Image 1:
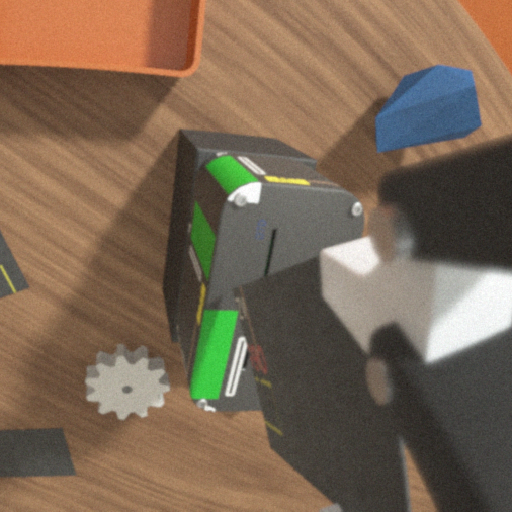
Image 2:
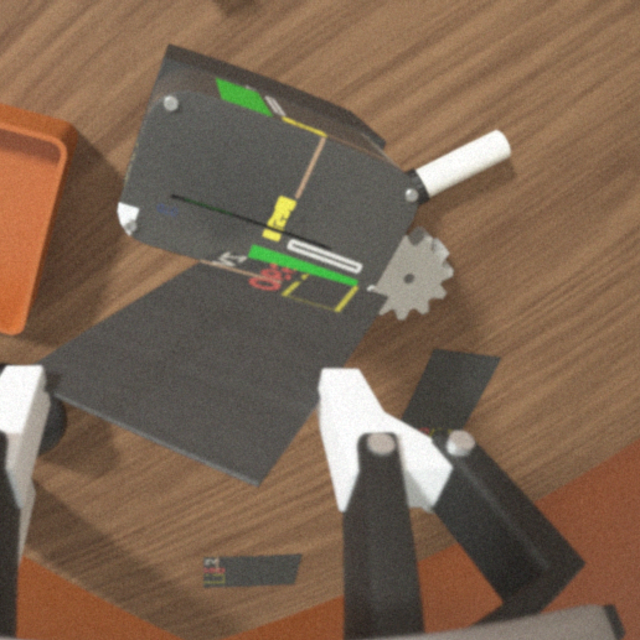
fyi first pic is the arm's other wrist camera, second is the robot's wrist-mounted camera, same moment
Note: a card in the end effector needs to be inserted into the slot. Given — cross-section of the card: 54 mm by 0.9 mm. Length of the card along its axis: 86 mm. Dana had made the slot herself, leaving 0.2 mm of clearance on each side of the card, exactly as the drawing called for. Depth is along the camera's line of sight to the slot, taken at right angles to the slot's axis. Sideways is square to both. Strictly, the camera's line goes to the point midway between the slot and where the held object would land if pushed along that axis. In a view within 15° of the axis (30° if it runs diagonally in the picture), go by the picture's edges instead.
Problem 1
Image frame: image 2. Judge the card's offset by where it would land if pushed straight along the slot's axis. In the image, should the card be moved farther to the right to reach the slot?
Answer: No
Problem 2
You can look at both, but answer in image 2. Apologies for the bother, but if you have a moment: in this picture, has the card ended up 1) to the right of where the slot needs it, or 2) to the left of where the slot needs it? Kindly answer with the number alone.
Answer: 1
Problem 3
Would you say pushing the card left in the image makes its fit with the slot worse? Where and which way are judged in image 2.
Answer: No
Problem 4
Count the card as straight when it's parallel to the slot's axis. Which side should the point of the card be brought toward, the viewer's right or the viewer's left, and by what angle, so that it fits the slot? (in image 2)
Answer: The viewer's left, 27°
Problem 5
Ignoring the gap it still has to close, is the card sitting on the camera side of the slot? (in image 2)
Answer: No
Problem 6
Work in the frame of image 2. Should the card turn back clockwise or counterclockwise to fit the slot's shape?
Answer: clockwise
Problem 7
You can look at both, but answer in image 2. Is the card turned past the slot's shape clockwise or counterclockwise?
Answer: counterclockwise
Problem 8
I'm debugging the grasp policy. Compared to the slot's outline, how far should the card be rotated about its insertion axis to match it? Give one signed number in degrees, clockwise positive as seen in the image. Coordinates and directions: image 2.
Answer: 18°
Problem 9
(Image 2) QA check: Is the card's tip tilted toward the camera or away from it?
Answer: The tip is tilted 18° away from the camera.
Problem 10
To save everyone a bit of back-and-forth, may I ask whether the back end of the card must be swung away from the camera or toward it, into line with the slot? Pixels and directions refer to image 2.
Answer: Away
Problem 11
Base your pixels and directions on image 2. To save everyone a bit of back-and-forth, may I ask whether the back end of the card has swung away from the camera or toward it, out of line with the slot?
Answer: Toward
